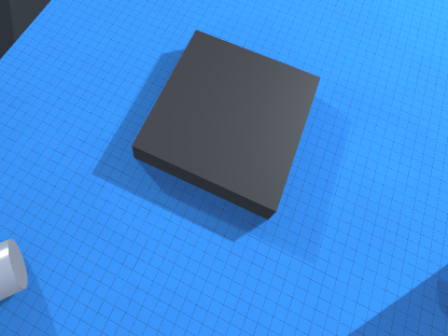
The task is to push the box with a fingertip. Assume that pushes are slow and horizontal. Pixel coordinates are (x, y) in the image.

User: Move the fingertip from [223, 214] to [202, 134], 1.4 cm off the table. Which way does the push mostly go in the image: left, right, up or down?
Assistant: up

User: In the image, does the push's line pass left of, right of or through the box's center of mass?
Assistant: Left of it

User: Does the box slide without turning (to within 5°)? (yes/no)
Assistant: no
